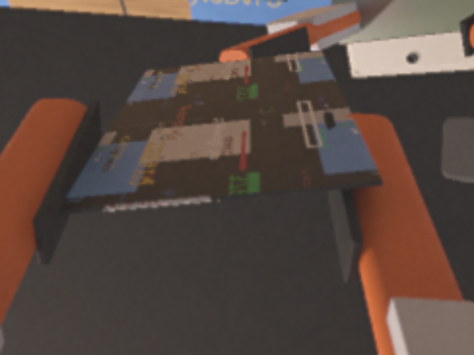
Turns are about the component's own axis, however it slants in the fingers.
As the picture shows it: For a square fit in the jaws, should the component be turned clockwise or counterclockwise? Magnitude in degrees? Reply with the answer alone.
10° clockwise

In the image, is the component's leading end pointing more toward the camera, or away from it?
away

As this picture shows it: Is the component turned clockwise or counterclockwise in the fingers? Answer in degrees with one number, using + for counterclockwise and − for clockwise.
+10

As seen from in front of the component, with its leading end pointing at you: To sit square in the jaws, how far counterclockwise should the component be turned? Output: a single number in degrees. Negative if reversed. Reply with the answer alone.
+10

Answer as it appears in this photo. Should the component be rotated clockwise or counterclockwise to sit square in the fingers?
clockwise
